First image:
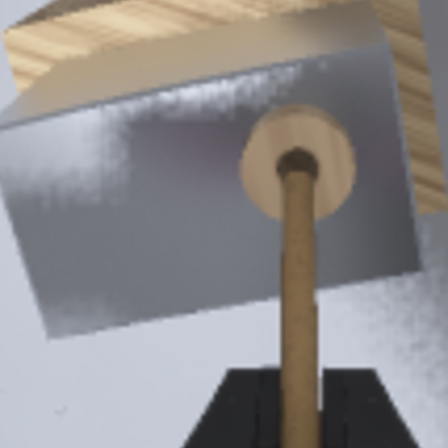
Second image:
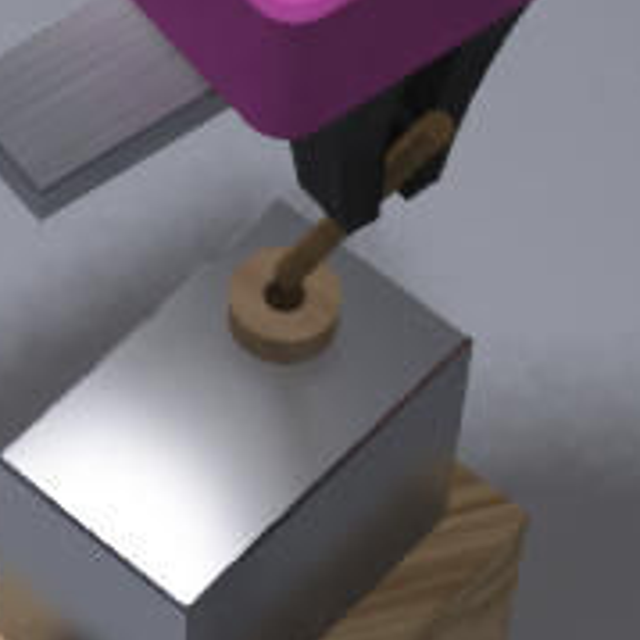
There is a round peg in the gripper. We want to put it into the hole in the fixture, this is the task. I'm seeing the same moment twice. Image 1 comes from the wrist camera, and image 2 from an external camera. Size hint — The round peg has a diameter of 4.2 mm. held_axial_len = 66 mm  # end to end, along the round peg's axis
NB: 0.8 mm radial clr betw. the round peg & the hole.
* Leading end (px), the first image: (297, 183)
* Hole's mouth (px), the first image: (297, 169)
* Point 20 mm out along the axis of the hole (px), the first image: (297, 219)
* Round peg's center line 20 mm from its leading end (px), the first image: (299, 289)
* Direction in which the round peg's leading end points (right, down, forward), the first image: [-0.01, -0.81, 0.59]
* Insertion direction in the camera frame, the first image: [0.01, -0.54, 0.84]
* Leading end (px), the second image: (287, 273)
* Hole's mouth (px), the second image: (285, 293)
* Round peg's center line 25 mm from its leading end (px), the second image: (341, 221)
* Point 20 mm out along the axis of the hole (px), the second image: (292, 212)
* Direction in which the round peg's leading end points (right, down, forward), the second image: [-0.18, 0.32, 0.93]
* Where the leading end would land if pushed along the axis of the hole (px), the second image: (286, 294)
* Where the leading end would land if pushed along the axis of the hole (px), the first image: (297, 171)

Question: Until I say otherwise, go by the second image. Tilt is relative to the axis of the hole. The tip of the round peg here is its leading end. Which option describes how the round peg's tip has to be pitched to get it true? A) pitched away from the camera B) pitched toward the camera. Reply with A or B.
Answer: B

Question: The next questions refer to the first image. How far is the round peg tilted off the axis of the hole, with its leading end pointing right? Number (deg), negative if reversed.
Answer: -1
